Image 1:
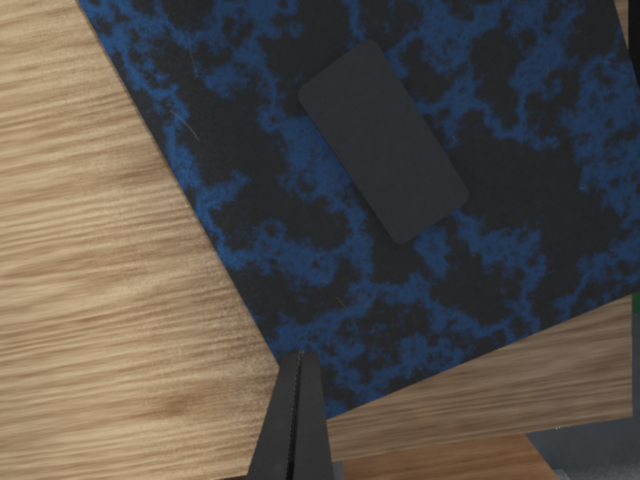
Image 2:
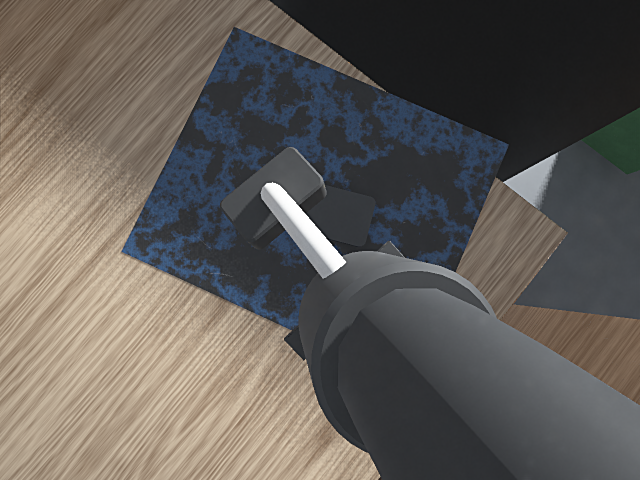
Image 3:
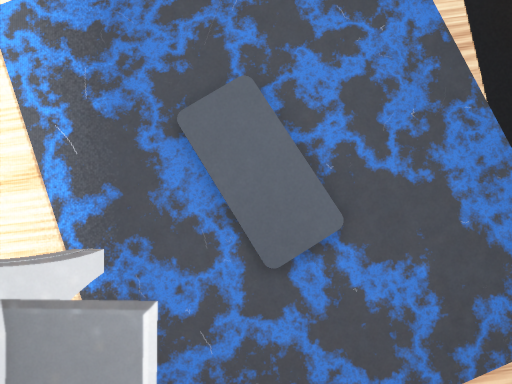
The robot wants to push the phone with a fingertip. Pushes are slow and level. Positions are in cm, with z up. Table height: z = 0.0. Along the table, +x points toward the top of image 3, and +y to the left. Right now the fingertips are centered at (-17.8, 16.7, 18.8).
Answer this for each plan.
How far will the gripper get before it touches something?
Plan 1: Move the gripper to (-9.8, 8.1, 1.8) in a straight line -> All the way
